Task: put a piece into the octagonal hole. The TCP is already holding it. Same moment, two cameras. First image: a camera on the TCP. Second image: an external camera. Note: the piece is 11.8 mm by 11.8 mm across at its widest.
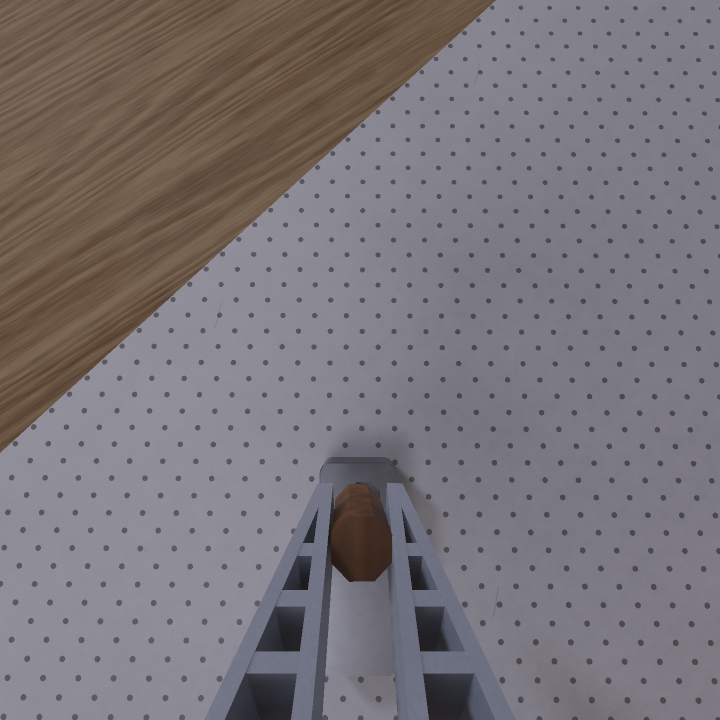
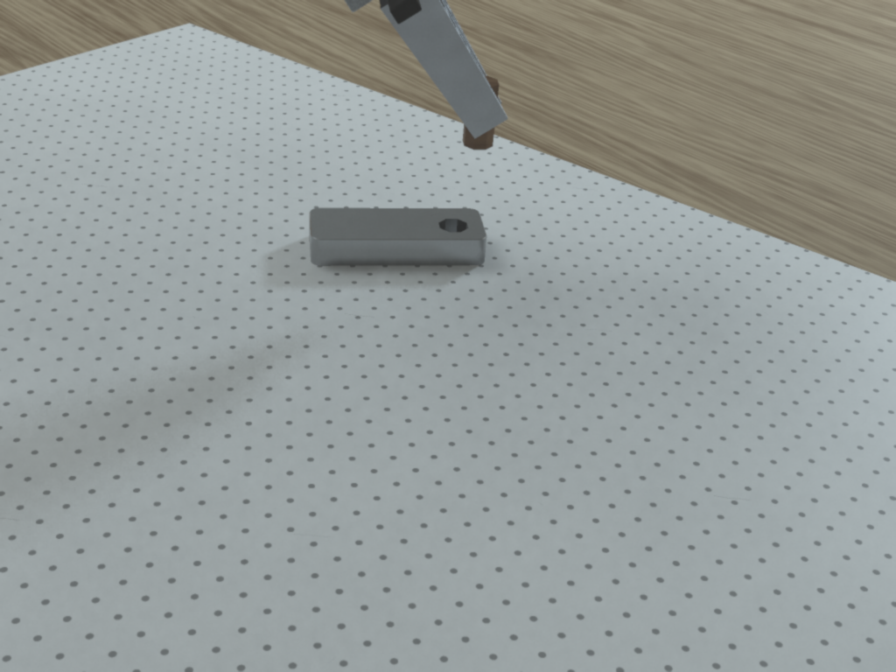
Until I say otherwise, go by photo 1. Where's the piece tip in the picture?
(357, 507)

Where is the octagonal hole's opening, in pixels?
(363, 498)

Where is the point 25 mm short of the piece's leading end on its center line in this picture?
(361, 544)

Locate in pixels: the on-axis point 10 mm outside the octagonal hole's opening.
(363, 507)

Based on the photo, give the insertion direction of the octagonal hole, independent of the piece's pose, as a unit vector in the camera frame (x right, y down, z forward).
[0.00, 0.11, 0.99]

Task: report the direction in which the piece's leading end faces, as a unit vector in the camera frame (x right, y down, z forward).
[-0.04, 0.11, 0.99]

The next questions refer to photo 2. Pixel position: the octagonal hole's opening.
(453, 225)

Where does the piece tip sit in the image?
(477, 143)

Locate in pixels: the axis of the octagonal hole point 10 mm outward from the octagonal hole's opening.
(455, 203)

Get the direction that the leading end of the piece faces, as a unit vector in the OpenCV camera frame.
[-0.07, 0.82, 0.56]

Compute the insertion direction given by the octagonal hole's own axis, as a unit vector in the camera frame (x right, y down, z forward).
[-0.06, 0.84, 0.53]

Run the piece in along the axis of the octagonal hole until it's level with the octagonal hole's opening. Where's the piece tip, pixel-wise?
(470, 223)

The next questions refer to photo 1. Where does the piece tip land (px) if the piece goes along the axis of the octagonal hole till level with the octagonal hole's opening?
(358, 477)

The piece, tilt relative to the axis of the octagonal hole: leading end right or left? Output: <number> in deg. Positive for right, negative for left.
-2.1

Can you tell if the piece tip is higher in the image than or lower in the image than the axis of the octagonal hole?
Higher

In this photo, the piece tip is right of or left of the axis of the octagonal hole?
Left

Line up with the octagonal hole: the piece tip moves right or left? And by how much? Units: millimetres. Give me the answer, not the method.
Right, 2 mm
